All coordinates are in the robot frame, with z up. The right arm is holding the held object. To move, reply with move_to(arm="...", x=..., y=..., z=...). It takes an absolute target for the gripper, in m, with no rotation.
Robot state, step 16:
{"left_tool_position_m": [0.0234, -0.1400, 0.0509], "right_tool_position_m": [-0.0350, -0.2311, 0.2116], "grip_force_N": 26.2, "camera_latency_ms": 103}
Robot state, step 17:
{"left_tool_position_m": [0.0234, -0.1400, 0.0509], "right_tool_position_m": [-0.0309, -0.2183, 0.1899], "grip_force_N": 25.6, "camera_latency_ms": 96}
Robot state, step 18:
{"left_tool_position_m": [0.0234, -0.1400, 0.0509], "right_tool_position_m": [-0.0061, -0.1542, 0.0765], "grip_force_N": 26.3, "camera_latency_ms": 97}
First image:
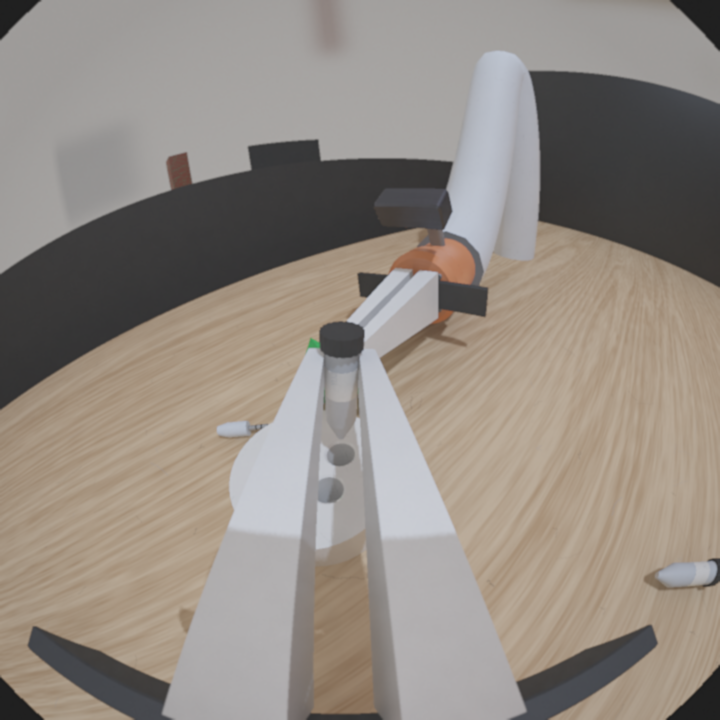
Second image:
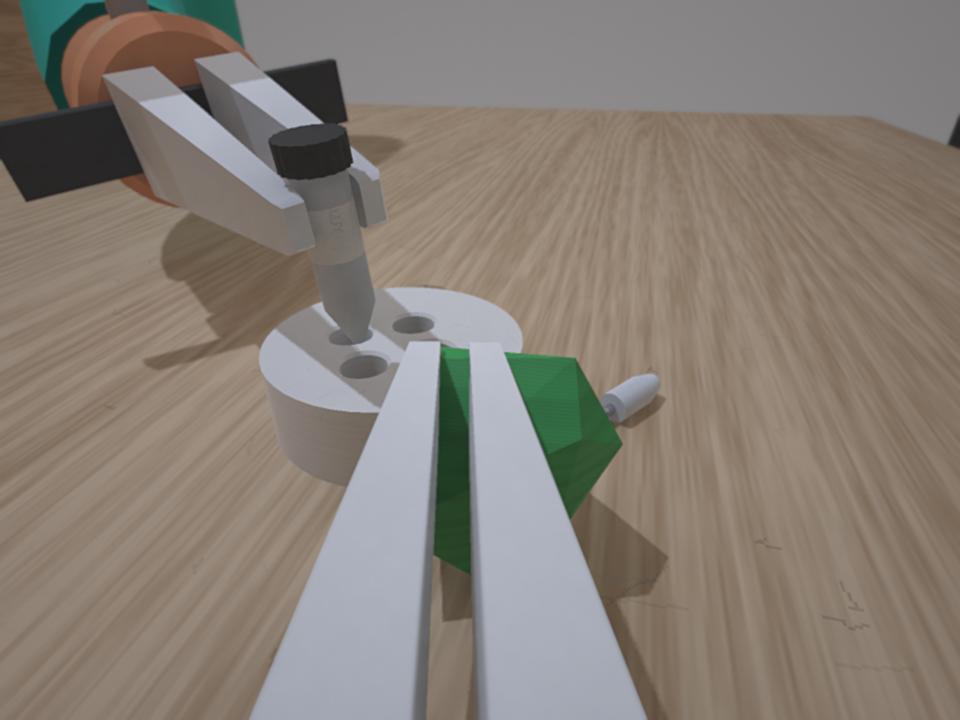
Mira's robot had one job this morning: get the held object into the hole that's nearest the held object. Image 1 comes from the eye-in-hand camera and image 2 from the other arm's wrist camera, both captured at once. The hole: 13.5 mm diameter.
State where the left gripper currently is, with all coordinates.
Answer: [0.0234, -0.1400, 0.0509]

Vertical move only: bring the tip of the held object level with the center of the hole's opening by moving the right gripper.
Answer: move_to(arm="right", x=-0.0061, y=-0.1542, z=0.0675)

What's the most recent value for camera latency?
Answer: 97 ms
